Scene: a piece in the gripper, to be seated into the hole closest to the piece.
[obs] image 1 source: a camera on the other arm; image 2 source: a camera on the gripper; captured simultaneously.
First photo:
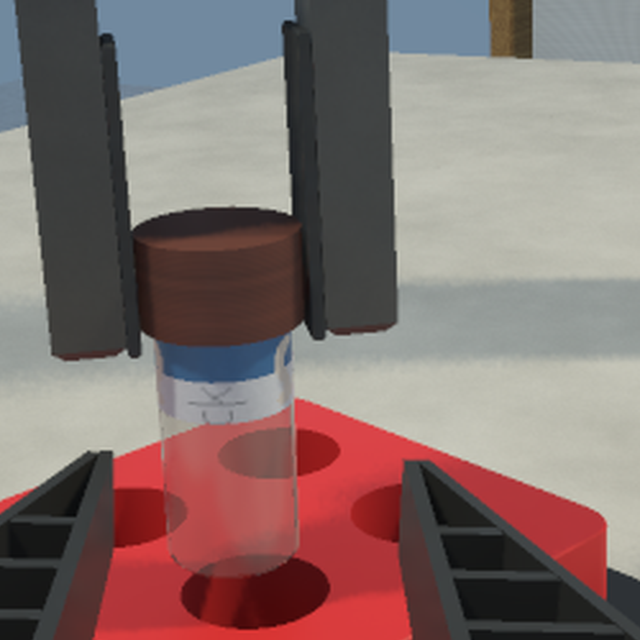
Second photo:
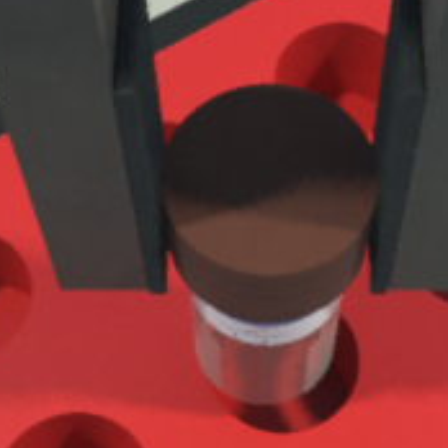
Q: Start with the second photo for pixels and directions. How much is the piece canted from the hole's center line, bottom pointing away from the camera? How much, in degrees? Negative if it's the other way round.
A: 0
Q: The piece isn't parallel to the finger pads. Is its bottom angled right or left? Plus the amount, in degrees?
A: 1° left
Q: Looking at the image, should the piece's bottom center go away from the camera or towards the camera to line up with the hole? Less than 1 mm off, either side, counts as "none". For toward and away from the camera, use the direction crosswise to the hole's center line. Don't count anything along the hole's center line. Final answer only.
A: none
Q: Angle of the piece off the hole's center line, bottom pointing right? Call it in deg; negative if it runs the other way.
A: -1
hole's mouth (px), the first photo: (255, 589)
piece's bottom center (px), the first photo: (234, 549)
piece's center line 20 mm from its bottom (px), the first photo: (227, 424)
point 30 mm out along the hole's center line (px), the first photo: (243, 403)
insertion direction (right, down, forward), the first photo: [0.05, 0.95, 0.30]
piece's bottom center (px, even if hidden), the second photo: (264, 341)
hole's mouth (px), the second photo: (282, 359)
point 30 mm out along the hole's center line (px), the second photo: (285, 276)
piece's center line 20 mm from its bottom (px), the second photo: (266, 284)
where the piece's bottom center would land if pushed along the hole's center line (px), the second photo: (264, 358)
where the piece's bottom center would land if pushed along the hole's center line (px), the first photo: (237, 591)
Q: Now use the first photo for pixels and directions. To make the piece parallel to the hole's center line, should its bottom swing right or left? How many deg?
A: 1° right
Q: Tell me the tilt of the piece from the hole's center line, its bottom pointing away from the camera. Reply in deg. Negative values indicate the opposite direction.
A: 0
